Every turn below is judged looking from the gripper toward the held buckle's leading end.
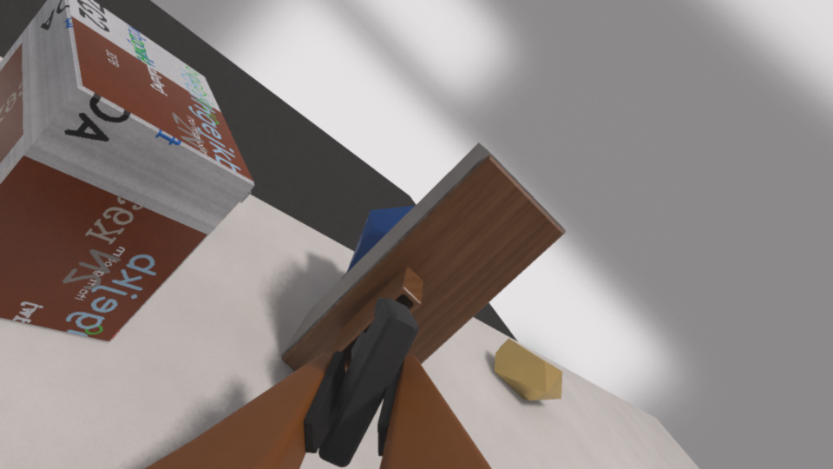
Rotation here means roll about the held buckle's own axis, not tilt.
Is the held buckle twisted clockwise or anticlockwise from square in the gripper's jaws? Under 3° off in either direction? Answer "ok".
clockwise
